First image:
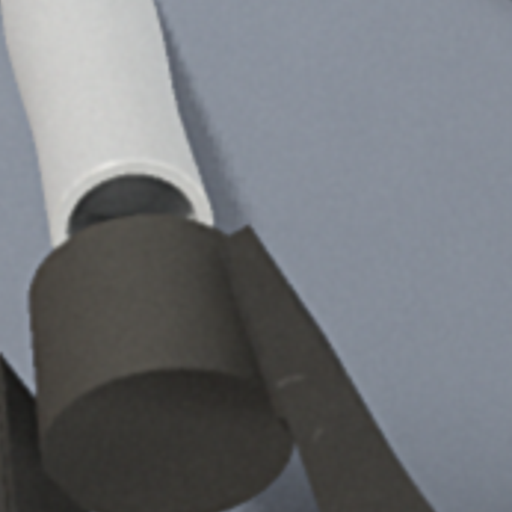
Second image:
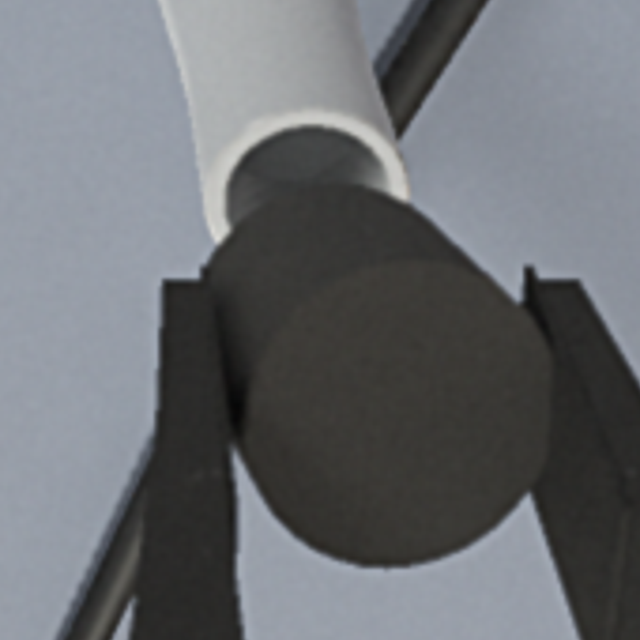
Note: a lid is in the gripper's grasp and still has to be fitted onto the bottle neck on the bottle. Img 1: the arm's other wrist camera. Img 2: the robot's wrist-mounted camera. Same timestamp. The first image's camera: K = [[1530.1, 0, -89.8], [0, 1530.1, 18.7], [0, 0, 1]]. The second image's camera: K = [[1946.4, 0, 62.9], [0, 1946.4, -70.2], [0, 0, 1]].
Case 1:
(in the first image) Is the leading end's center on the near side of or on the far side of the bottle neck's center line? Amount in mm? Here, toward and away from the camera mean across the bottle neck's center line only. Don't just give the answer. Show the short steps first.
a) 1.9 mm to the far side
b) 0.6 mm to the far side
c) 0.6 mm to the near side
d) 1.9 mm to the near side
The first image: leading end at (141, 293), bottle neck at (132, 231)
The second image: leading end at (327, 320), bottle neck at (307, 199)
Let g be the gap along the axis, d the offset away from the first image's camera, and s the offset to the right in the first image
s ≈ -0.5 mm
In the first image it looks 5.4 mm out along the axis: 0.52 g + 0.85 d = 5.4
In the second image it looks 8.4 mm out along the axis: 0.51 g - 0.71 d - 0.48 s = 8.4
Solving: g = 13.4 mm, d = -1.9 mm
So: d
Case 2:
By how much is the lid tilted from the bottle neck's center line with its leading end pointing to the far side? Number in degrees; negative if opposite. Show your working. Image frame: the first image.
If it were straight, the lid would be seen about 34° from end-on
It's seen about 48° from end-on
Its tail end leans 48 - 34 = 14° to the far side, so its leading end points to the near side
So: -14
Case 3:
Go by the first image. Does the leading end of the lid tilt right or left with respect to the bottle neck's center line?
Right
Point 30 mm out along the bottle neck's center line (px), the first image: (182, 430)
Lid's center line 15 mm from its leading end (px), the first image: (164, 434)
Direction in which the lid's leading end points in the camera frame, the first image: [0.00, -0.61, 0.79]
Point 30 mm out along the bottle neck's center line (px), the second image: (368, 447)
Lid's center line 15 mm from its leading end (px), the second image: (395, 407)
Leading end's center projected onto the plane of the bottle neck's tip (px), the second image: (304, 221)
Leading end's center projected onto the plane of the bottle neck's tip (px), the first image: (122, 216)
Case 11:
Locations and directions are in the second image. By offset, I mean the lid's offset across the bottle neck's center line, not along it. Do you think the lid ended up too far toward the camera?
No
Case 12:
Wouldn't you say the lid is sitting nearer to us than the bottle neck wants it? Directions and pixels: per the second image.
No
